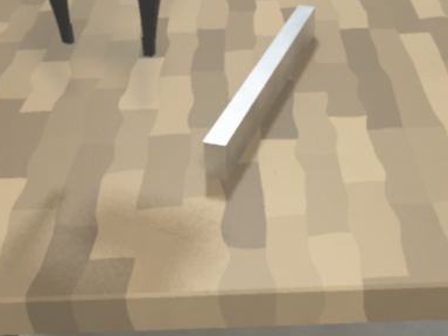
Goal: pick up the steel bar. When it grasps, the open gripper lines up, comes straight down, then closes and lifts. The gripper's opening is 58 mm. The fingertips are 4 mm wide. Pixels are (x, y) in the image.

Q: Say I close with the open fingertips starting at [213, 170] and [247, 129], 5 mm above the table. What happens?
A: A finger hits the steel bar on the way in.
